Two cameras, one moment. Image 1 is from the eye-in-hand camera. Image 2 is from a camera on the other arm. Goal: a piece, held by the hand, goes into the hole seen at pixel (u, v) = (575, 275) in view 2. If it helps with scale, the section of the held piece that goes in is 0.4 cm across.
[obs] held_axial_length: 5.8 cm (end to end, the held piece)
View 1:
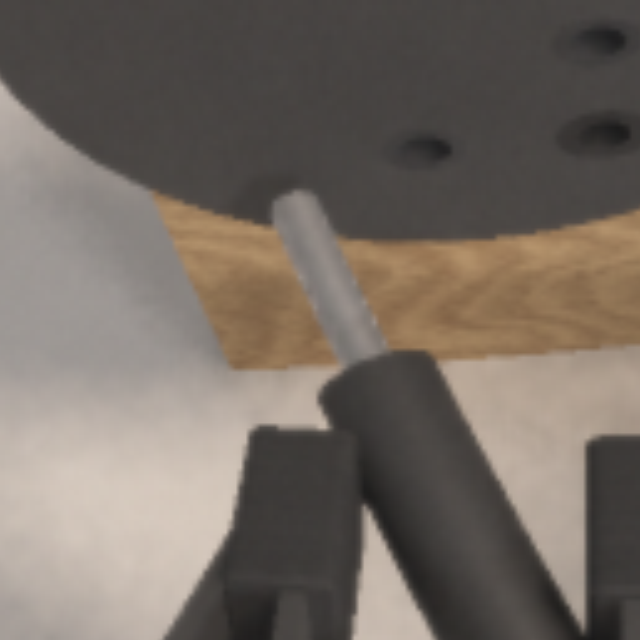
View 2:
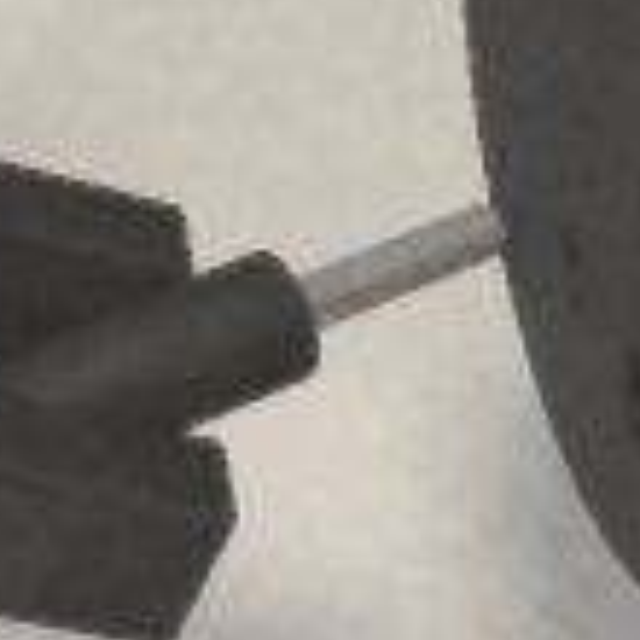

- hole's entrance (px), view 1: (424, 150)
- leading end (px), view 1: (290, 200)
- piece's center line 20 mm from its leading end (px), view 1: (387, 402)
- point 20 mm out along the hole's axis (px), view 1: (435, 371)
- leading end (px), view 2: (494, 226)
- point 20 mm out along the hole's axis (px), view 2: (284, 320)
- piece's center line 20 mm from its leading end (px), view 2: (256, 325)
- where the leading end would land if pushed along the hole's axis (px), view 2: (527, 221)
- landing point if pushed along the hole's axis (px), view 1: (290, 175)

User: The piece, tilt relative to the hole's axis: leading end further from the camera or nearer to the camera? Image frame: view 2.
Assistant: further

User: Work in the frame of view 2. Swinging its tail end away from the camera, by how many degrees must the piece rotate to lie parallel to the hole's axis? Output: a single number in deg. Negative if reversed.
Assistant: 17

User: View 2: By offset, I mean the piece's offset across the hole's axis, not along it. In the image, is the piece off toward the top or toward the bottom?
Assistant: Top

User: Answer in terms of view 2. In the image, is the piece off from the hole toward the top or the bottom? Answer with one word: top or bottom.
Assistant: top

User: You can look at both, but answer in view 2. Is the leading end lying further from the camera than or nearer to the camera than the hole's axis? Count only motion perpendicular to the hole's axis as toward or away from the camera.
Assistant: further

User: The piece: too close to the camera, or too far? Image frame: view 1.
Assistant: Too far

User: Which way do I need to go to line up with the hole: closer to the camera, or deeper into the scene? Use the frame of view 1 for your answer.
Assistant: Closer to the camera.
